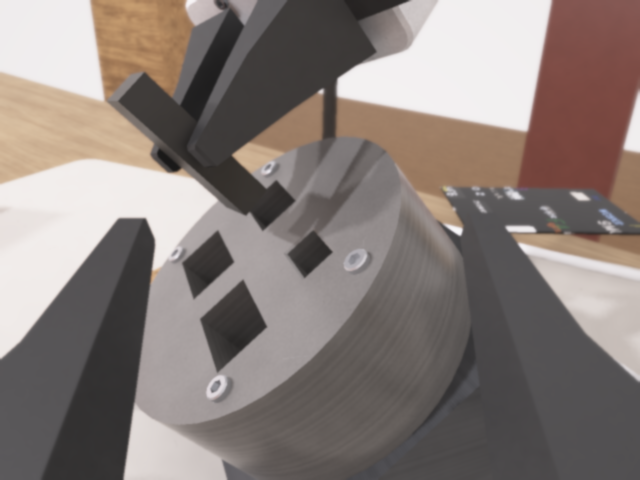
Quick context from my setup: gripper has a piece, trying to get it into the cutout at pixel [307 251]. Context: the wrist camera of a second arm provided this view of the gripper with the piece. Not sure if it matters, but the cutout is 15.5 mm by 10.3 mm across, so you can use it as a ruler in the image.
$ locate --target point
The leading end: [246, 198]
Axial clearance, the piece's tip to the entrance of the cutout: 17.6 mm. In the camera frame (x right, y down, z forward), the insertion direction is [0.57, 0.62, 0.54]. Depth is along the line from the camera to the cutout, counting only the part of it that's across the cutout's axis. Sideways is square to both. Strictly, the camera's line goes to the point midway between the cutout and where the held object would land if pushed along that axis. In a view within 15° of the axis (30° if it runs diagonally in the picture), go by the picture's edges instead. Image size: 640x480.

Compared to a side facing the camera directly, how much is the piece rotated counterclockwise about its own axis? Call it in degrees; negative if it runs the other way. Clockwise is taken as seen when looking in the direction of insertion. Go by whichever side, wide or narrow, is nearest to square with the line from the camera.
+9.2
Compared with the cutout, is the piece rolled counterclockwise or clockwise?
counterclockwise
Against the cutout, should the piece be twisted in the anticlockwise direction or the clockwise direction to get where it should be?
clockwise
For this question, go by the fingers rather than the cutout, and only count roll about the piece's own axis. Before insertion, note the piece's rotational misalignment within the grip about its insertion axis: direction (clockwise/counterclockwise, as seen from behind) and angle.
Clockwise, 15.4°
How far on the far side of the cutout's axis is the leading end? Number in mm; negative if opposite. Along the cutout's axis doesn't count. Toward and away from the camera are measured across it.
+15.1
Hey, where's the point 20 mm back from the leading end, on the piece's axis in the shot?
[194, 150]
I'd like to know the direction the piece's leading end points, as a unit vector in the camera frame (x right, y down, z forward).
[0.61, 0.59, 0.53]
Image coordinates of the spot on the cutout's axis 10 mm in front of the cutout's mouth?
[285, 229]
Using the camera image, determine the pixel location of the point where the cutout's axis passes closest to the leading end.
[268, 211]
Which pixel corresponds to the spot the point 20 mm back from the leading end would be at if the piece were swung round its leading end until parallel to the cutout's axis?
[196, 148]
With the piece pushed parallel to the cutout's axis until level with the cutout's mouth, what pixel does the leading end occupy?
[284, 237]
